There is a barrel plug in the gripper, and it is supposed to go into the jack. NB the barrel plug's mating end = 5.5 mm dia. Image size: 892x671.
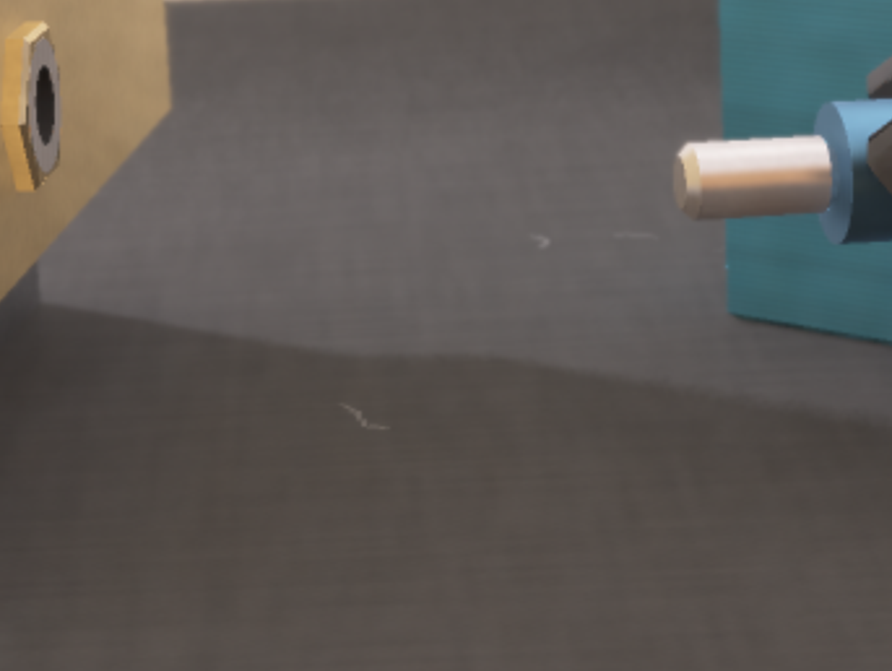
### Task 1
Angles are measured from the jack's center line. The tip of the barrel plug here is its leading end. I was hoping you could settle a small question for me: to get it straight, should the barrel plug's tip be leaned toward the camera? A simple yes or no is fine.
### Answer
No
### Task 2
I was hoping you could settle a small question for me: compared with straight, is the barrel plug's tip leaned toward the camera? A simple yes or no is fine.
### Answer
Yes
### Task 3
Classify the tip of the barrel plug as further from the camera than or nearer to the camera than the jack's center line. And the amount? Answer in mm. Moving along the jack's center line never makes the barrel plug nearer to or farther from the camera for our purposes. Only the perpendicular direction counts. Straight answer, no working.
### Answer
further, 9 mm
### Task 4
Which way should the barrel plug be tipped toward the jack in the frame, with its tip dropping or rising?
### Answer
rising
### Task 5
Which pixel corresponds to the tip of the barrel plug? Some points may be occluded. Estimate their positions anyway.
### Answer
(679, 182)
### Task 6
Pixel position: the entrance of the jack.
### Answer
(44, 105)
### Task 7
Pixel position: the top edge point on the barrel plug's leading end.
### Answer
(678, 155)
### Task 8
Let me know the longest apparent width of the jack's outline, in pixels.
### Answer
81 px
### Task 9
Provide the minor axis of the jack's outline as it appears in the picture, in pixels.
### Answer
19 px
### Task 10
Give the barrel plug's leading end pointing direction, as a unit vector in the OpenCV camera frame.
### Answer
[-0.99, 0.06, -0.08]
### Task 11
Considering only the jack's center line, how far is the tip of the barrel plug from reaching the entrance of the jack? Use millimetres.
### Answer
44 mm
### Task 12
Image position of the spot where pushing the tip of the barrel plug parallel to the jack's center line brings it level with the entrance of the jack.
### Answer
(74, 193)
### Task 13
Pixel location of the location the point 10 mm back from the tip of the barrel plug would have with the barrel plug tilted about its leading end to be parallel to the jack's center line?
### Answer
(823, 180)
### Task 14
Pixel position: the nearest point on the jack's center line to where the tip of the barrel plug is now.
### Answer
(671, 90)
